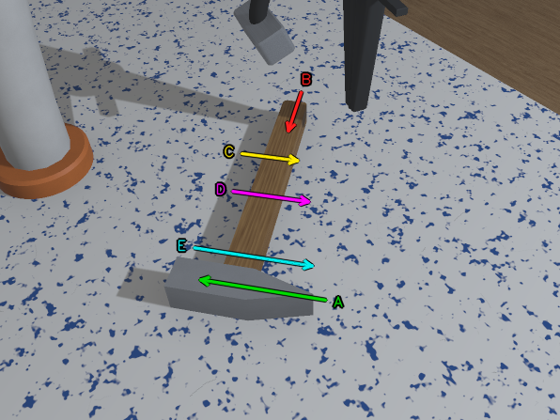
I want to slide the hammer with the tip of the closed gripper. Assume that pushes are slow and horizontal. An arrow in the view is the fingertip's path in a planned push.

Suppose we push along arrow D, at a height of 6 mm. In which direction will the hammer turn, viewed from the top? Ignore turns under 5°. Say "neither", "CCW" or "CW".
CW
